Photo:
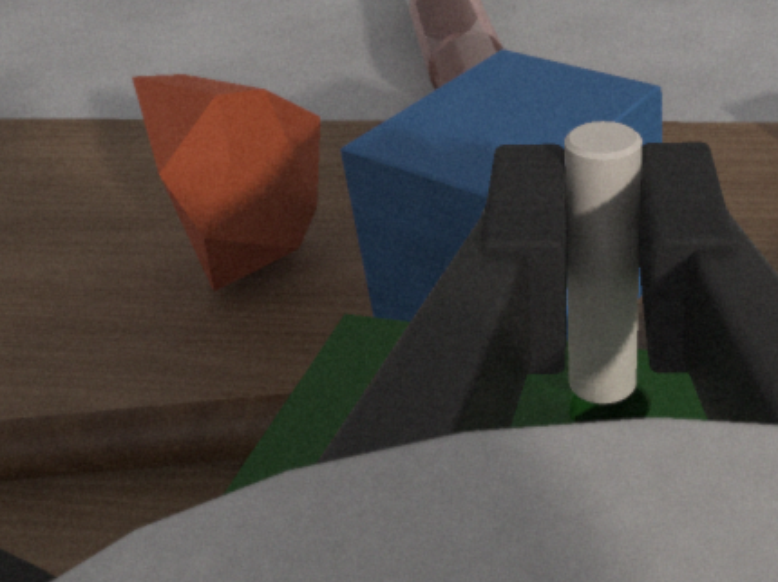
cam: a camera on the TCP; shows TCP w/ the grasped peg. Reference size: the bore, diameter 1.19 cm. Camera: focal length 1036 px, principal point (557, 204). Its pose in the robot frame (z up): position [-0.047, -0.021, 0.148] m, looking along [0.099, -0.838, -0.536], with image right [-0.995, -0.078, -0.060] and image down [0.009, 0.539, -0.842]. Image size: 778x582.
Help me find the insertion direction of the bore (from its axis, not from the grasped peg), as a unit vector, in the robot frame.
[0.00, 0.00, -1.00]

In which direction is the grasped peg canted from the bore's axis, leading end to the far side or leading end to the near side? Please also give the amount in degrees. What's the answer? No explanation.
Near side, 1 degree

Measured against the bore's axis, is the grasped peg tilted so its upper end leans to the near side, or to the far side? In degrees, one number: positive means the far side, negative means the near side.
1

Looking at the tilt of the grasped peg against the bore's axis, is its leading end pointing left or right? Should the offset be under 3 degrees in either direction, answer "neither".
neither

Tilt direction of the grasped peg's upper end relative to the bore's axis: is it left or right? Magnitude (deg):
Right, 2 degrees

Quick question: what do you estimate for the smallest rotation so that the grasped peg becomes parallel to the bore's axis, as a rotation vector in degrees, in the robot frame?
[-1, 2, 0]

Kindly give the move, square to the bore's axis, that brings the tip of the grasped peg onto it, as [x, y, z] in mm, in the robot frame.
[-0.8, 0.1, 0.0]

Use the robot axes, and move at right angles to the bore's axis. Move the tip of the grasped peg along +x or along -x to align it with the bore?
-x

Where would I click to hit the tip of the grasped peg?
(602, 383)

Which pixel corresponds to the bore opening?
(608, 403)

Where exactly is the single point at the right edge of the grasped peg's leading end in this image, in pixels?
(631, 383)

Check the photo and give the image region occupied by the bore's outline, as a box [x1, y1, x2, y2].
[569, 377, 647, 432]

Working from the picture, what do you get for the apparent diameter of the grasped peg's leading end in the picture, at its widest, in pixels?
58 px

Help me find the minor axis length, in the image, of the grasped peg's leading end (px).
38 px

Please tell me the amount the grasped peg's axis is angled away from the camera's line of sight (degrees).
49 degrees

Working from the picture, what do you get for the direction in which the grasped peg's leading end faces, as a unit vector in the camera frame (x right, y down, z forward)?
[0.02, 0.86, 0.52]

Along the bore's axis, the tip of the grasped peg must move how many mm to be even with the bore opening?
4 mm

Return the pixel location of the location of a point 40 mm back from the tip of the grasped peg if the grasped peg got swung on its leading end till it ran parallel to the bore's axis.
(591, 153)

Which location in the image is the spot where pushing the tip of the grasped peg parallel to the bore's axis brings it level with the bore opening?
(603, 403)

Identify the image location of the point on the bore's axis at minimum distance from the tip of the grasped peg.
(607, 384)
